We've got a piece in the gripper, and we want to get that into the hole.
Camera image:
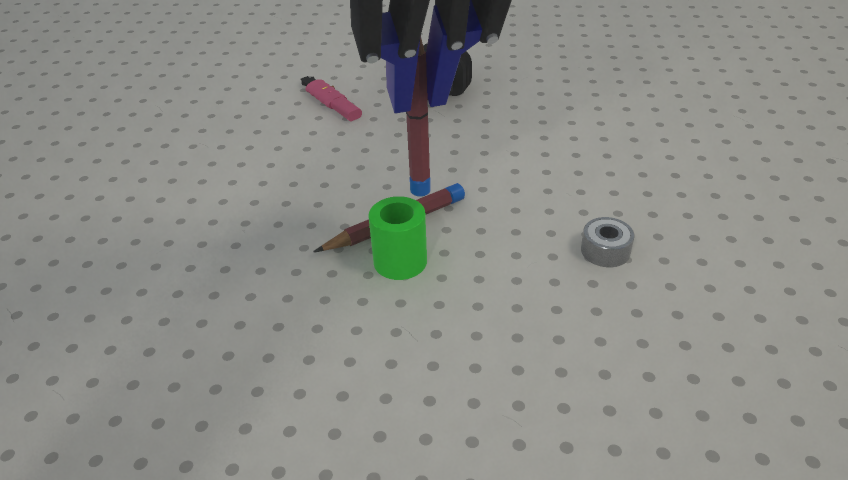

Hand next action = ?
Shift the piece 12.7 mm left and 4.0 mm closer to the camera. Then slide it straight in.

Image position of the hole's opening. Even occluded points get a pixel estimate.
[396, 213]

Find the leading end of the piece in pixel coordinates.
[420, 191]

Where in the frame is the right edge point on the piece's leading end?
[428, 191]

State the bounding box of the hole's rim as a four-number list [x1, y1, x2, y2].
[379, 202, 413, 224]

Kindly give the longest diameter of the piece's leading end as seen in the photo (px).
16

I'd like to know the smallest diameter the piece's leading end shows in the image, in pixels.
10

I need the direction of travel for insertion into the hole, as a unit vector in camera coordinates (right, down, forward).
[0.03, 0.75, 0.66]

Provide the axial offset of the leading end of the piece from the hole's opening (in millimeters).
9.9

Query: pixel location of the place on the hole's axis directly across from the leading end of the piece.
[395, 197]

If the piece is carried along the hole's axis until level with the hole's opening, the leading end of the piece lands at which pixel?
[421, 206]
